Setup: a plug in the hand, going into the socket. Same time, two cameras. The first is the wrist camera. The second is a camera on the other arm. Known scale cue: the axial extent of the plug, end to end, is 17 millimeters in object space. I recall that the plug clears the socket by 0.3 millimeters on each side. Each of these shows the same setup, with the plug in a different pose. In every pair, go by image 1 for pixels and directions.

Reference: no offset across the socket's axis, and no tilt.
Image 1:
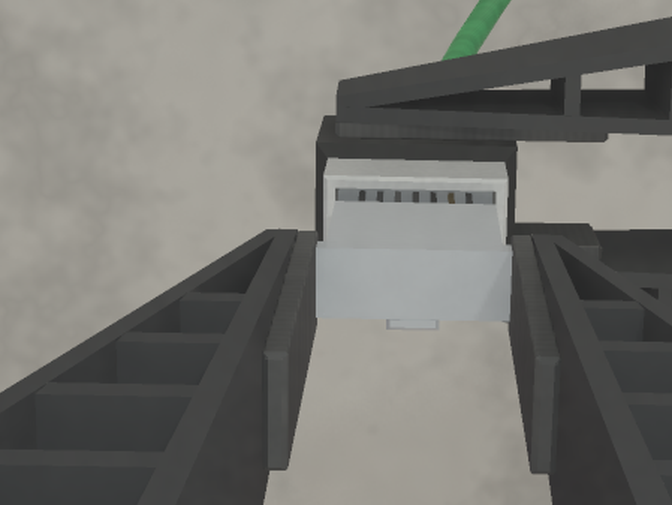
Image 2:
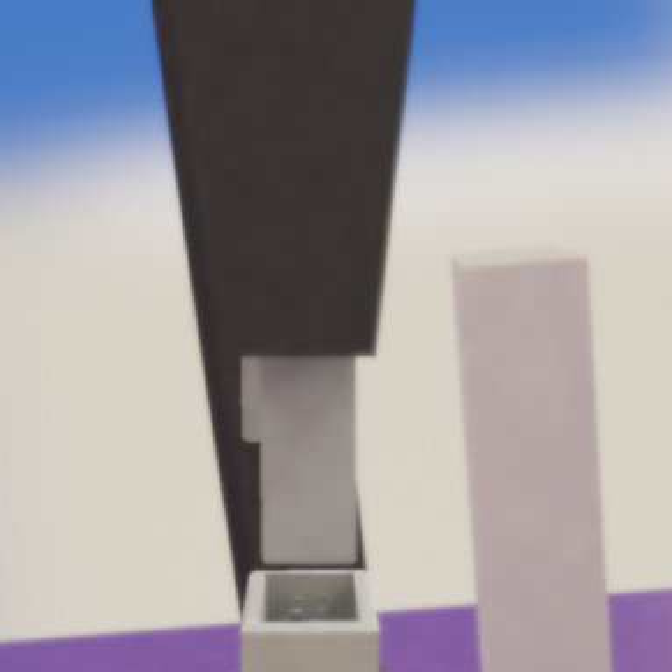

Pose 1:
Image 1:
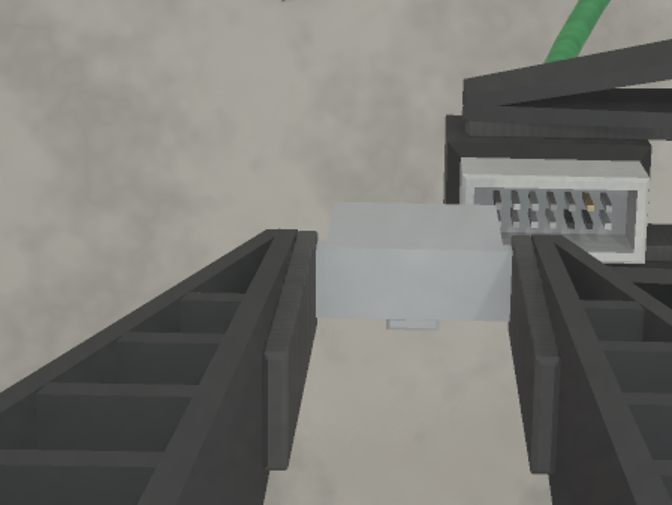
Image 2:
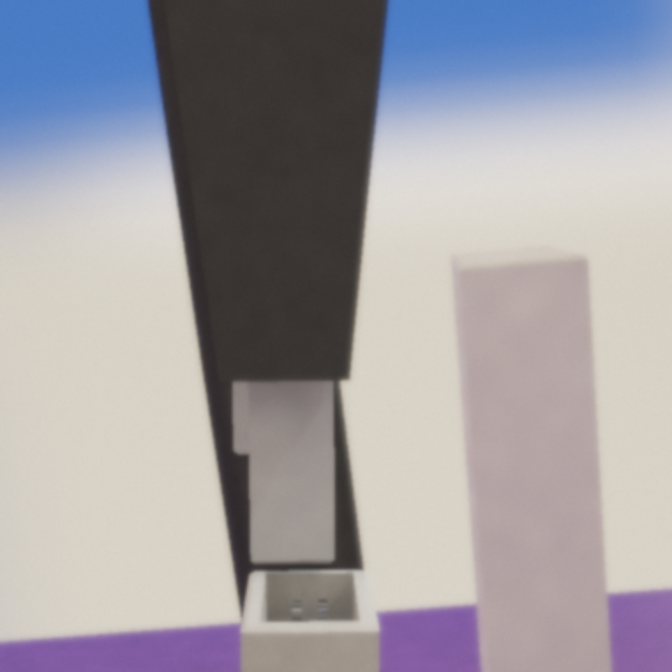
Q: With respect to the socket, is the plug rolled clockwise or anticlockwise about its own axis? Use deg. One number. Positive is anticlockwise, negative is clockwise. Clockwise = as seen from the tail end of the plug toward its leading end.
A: 0
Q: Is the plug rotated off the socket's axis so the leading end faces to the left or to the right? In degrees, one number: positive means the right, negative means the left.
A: 0
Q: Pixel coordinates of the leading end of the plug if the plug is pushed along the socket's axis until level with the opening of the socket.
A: (414, 229)
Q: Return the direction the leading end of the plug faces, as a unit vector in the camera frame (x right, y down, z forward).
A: [-0.02, -0.23, 0.97]

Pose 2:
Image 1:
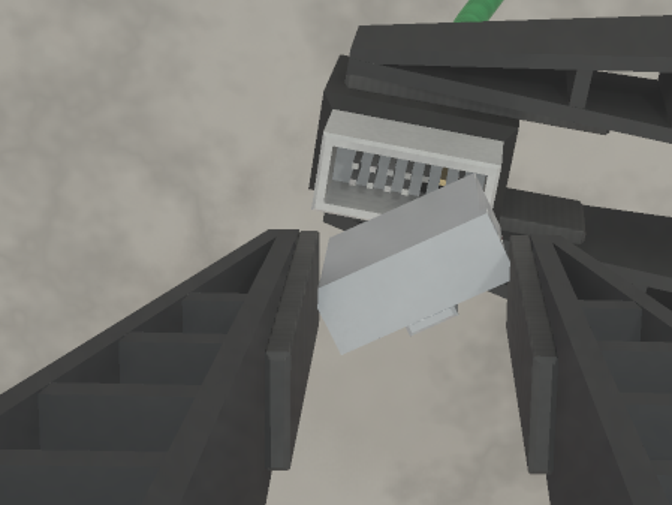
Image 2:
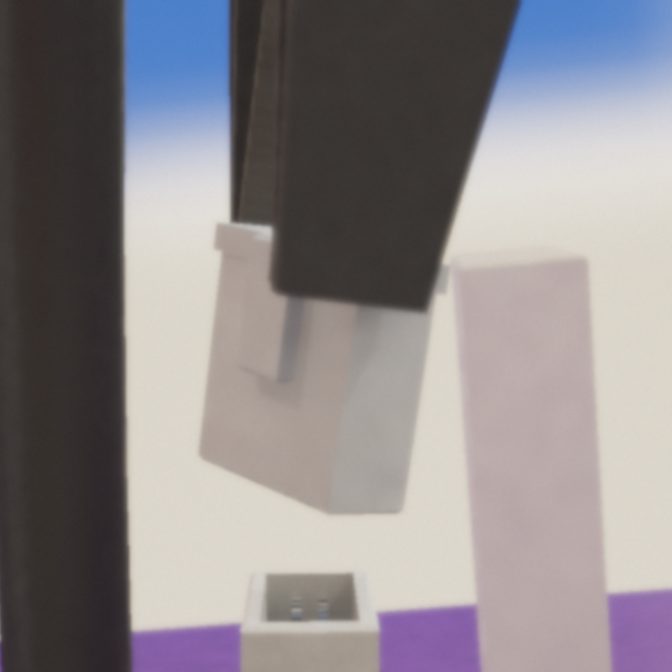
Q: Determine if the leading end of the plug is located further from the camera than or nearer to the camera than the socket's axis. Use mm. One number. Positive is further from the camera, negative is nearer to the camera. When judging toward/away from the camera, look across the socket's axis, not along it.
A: 0.8
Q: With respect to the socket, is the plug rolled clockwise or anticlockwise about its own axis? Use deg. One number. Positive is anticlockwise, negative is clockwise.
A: 35
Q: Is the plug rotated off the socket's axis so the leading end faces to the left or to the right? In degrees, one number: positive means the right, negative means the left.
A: -3
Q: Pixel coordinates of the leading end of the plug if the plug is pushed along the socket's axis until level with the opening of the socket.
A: (421, 199)
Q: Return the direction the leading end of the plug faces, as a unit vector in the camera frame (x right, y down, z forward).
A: [-0.02, -0.23, 0.97]

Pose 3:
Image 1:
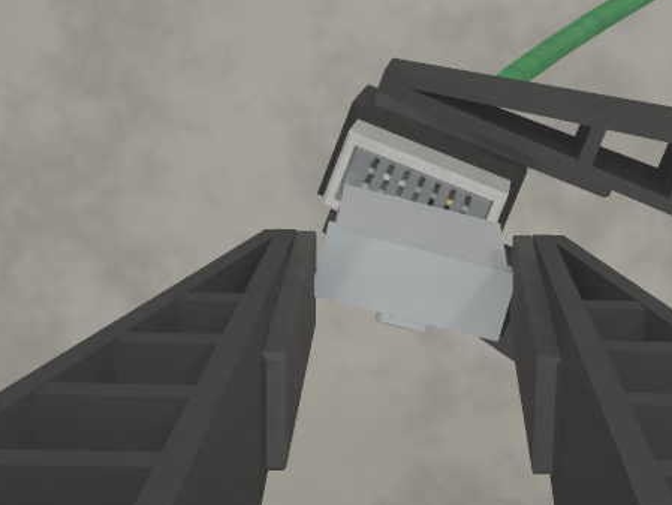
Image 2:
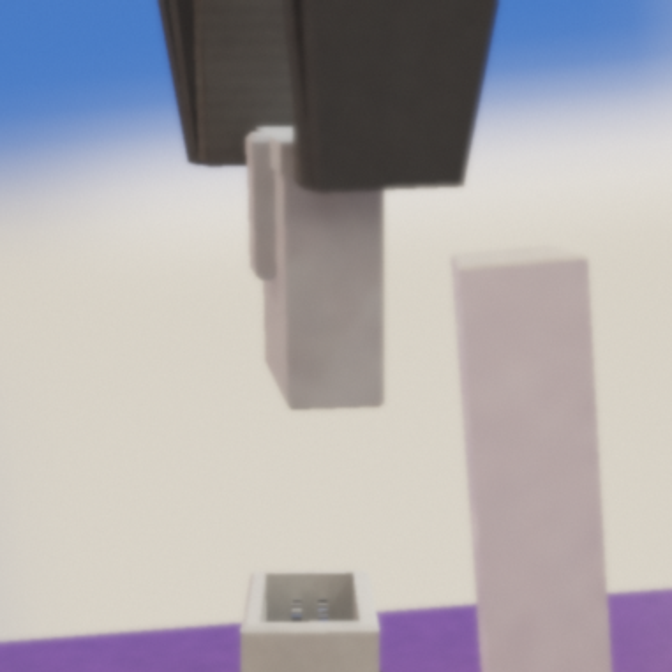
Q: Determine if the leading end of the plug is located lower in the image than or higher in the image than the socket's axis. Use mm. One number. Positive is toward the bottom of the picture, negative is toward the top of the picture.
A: -0.3
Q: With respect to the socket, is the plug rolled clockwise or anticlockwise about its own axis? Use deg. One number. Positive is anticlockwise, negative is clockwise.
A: 6
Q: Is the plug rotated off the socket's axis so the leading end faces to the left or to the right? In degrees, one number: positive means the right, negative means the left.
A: -5
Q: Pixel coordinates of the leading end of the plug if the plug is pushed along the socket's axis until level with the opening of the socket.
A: (428, 198)
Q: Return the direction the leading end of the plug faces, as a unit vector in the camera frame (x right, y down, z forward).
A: [-0.02, -0.23, 0.97]

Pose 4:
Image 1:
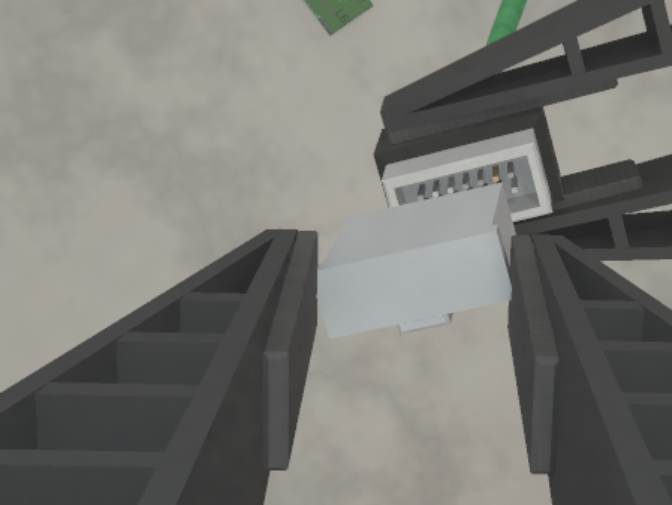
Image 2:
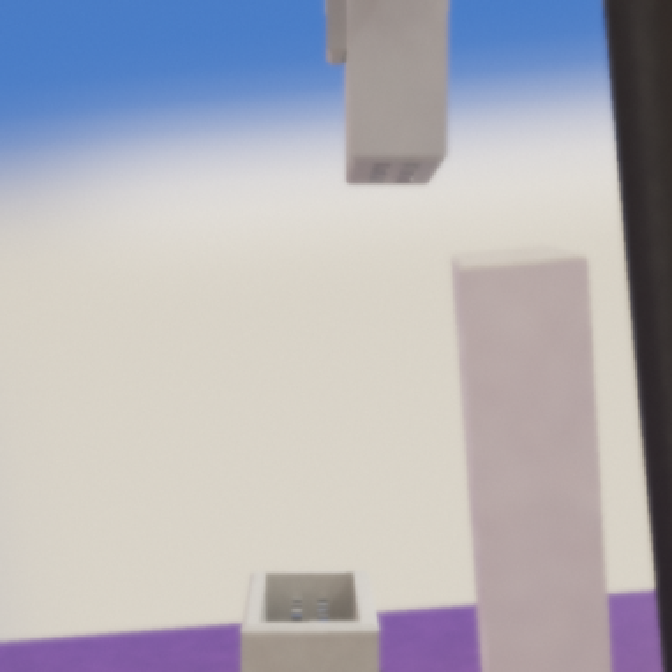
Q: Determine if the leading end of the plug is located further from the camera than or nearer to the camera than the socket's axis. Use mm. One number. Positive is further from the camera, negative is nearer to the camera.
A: -5.2
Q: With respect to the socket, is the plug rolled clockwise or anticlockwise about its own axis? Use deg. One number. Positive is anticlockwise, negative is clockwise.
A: 0
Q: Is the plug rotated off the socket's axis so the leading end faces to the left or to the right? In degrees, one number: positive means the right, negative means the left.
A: 4
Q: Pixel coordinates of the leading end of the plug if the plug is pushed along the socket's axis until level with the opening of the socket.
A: (444, 154)
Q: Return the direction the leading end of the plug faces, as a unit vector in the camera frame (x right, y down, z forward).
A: [0.10, -0.26, 0.96]

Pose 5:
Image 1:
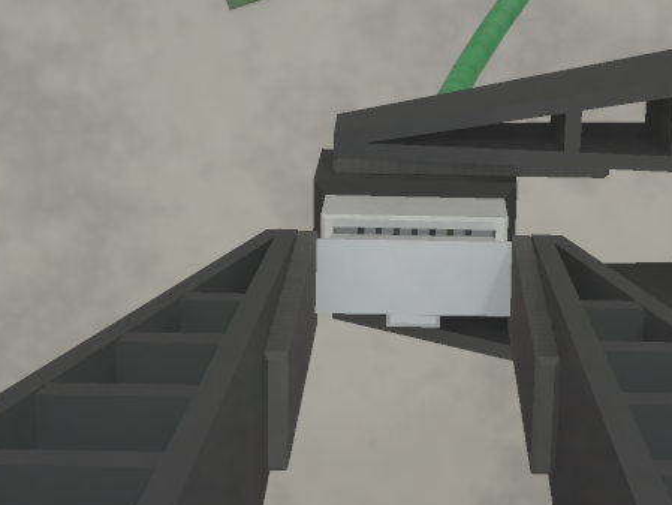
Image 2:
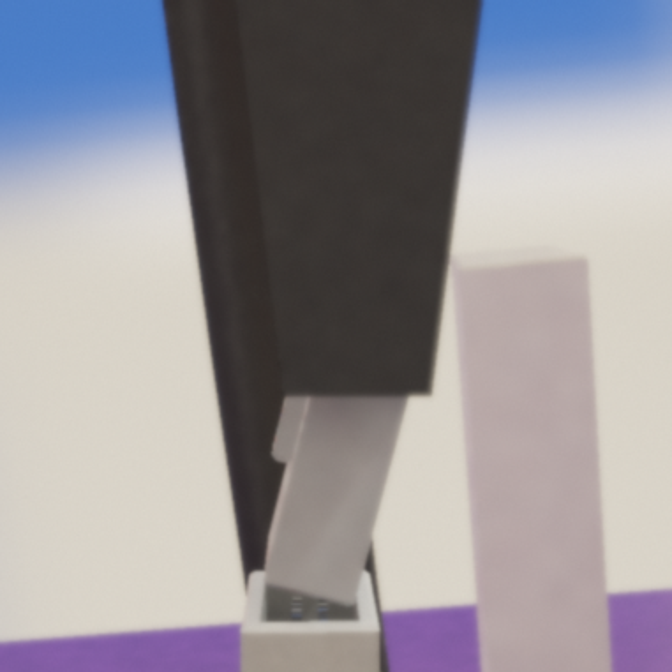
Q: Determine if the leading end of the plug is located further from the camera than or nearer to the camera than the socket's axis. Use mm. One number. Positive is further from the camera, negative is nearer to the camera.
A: 0.1
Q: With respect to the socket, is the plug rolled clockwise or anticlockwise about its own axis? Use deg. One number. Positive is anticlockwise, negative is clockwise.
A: 0
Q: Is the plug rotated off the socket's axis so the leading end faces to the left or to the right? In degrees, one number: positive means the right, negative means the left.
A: -1
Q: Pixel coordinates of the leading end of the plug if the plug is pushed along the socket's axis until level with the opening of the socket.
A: (412, 260)
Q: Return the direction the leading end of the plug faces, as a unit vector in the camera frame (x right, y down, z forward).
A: [-0.04, 0.02, 1.00]
